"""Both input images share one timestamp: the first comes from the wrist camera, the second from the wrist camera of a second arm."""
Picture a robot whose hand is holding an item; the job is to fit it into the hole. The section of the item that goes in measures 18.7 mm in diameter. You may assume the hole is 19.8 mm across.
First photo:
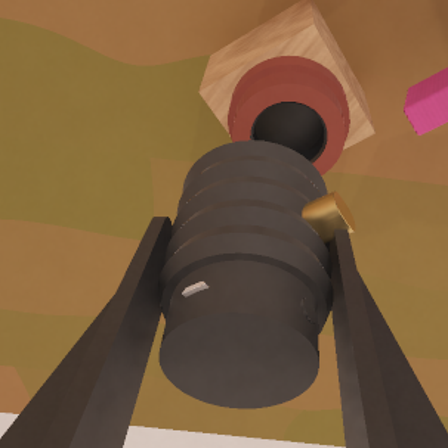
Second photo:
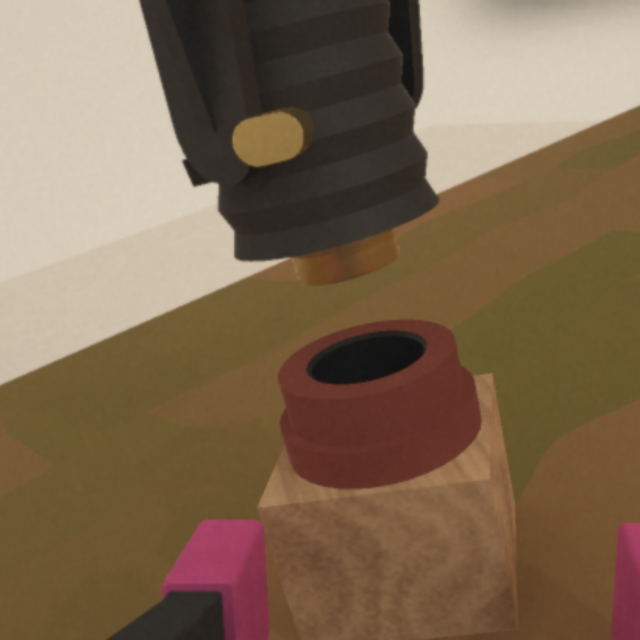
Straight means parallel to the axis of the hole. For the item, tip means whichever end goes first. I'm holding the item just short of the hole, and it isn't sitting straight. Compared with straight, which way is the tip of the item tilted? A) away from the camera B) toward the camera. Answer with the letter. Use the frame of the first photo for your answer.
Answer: B

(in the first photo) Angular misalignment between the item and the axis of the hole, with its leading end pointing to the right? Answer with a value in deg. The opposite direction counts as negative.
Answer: +1

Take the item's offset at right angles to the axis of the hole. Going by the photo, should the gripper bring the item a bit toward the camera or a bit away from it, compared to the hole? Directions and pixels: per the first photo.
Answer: A bit toward the camera, 7.5 mm.

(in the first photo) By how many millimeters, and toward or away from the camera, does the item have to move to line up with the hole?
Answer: 7.5 mm toward the camera.
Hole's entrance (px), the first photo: [288, 137]
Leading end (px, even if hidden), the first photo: [256, 183]
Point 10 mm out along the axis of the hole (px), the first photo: [288, 154]
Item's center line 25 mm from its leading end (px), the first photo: [250, 248]
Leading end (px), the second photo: [349, 268]
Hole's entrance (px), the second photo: [366, 355]
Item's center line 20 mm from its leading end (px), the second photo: [316, 156]
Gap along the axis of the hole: 0.0126 m
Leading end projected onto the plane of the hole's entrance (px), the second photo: [365, 332]
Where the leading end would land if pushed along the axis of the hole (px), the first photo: [258, 159]

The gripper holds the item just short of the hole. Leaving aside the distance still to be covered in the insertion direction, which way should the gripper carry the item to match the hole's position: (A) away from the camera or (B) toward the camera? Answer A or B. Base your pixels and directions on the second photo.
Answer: B
